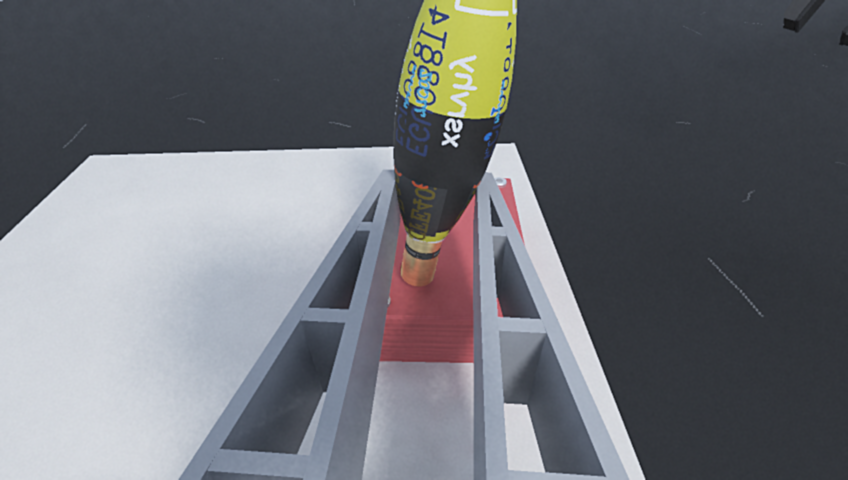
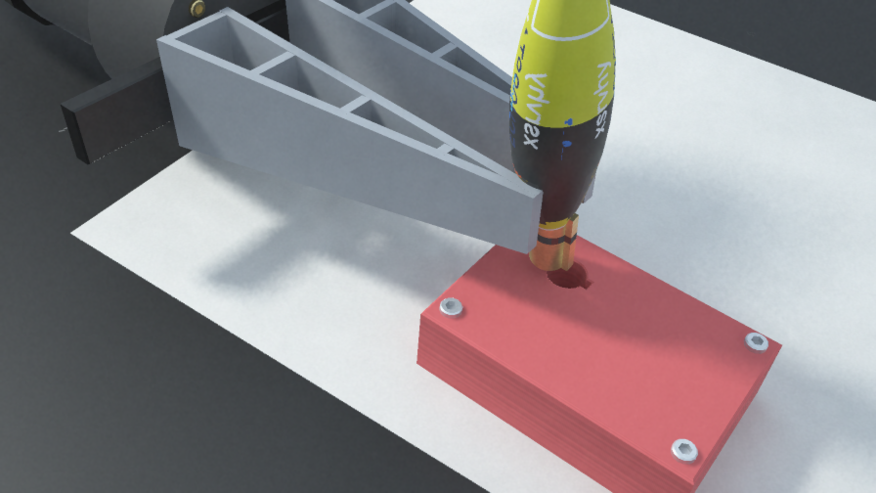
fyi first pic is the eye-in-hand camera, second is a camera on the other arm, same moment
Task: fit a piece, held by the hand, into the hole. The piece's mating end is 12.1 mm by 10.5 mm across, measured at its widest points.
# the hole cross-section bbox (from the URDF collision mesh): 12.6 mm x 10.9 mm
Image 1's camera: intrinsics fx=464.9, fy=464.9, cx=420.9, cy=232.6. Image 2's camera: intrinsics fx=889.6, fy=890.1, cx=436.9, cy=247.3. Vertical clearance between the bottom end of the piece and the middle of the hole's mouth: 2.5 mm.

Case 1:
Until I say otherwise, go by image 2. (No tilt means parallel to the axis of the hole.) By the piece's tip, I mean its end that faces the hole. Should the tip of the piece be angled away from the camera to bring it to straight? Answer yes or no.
no

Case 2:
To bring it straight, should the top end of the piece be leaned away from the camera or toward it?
Lean it 8 degrees away from the camera.

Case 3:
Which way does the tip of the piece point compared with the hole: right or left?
Right

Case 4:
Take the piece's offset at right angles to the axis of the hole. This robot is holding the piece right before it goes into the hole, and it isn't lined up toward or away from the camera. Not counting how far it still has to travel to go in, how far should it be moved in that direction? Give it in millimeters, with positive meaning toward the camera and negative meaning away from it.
+2.0 mm

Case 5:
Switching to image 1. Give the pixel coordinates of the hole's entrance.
(416, 267)

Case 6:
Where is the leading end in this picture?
(417, 274)

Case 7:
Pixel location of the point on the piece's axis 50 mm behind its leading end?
(445, 131)

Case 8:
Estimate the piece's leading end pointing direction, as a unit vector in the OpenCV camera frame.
[-0.15, 0.76, 0.64]

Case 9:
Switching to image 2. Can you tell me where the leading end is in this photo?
(548, 256)

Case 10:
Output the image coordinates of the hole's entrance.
(566, 272)

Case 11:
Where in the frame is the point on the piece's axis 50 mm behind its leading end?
(560, 120)

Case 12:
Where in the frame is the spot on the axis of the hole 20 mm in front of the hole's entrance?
(579, 218)

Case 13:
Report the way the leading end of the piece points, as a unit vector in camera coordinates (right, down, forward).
[0.05, 0.62, 0.78]

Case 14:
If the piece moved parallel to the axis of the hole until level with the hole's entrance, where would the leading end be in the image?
(547, 262)

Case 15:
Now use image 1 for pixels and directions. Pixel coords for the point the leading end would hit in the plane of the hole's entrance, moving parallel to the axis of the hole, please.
(417, 280)

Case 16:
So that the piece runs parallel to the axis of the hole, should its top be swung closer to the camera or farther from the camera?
Farther

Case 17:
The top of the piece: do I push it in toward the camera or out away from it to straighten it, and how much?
Out away from the camera, 2 degrees
